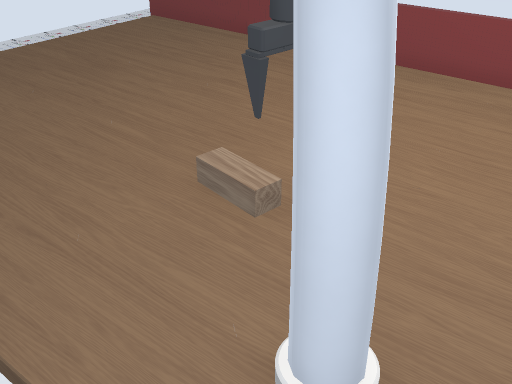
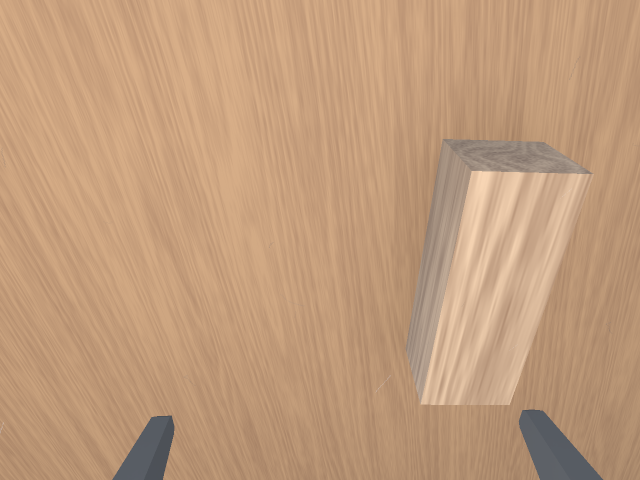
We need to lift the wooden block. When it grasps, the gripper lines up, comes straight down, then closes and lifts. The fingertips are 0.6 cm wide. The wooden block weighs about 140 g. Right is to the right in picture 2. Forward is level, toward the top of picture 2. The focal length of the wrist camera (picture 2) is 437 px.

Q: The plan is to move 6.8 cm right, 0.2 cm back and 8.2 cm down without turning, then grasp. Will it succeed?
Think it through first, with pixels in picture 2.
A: Open fingertips: (379, 262) and (594, 260)
Their height above the table: 3.0 cm
Way in: clear.
The fingers overlap it by 1.0 cm from their tips.
Width at the pads: 4.5 cm
Once gripped, the pads press on it head-on.
Weight: about 140 g
Center of mass: (478, 281), 1.7 cm horizontally from the middle of where it's gripped
The pads can hold that.
Answer: Yes.

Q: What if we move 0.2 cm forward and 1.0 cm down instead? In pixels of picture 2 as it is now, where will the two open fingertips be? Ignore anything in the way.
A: (181, 388) and (507, 383)

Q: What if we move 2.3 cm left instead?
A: (88, 422) and (438, 417)

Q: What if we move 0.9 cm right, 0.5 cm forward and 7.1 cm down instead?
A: (240, 263) and (473, 261)

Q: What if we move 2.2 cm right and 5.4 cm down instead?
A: (268, 299) and (517, 296)

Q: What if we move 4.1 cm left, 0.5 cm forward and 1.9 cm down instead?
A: (49, 360) and (365, 356)

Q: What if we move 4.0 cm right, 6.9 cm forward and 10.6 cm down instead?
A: (312, 84) and (544, 84)
